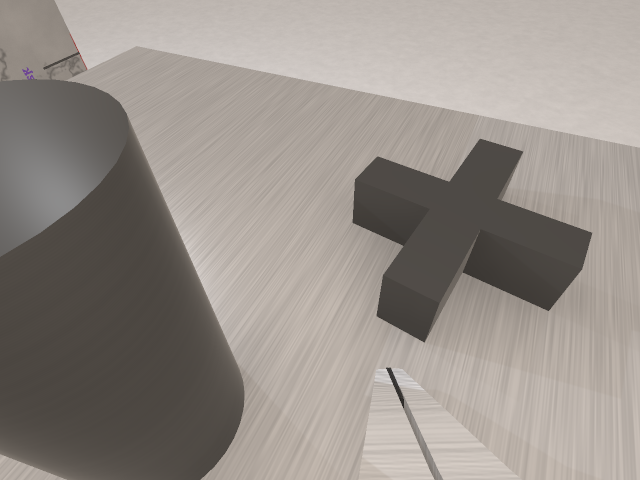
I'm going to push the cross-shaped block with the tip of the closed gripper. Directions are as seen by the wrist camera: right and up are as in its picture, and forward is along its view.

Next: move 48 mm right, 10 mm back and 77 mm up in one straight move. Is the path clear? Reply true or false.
false

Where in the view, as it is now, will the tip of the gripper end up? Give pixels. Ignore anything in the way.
(519, 182)

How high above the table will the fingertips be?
63 mm
